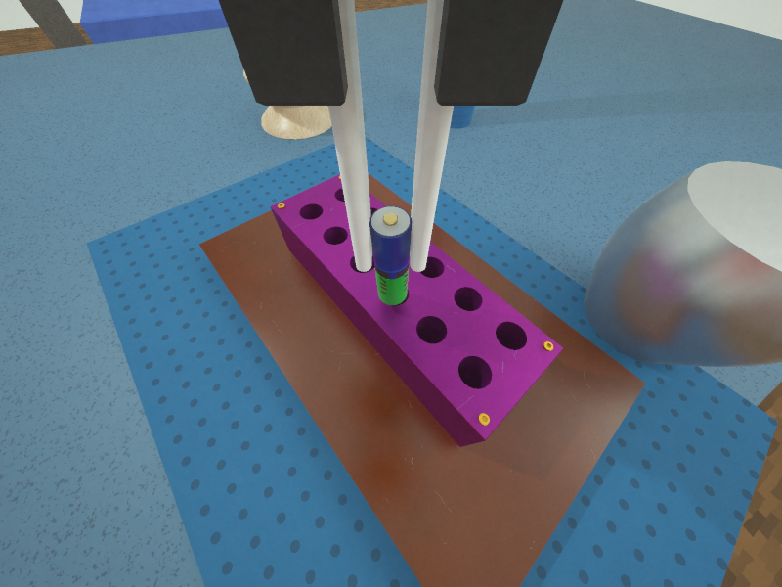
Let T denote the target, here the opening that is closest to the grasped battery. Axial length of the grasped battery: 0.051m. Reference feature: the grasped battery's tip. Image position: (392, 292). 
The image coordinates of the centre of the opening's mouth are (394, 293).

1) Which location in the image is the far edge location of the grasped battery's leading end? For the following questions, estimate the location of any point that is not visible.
(393, 280)
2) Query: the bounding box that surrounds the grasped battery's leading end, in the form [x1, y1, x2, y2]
[378, 280, 406, 305]
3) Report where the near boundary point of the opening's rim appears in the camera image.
(394, 305)
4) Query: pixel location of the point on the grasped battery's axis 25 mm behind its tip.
(391, 263)
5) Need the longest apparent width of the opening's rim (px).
28
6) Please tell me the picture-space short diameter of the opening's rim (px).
24
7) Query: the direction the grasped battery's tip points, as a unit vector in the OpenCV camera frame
[0.02, 0.48, 0.88]
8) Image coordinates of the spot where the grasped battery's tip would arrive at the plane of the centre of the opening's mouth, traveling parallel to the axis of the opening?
(392, 300)
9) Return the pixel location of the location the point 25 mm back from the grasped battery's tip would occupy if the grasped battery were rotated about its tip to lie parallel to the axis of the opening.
(394, 260)
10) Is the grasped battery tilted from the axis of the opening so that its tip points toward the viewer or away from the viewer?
away
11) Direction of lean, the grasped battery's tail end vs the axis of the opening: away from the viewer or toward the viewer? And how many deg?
4 degrees toward
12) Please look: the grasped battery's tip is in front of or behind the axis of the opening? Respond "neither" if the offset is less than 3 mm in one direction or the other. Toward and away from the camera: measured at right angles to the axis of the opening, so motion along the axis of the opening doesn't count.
in front
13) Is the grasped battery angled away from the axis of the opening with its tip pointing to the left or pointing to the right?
right
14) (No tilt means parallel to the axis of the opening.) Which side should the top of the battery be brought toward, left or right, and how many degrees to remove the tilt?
Right, 2°
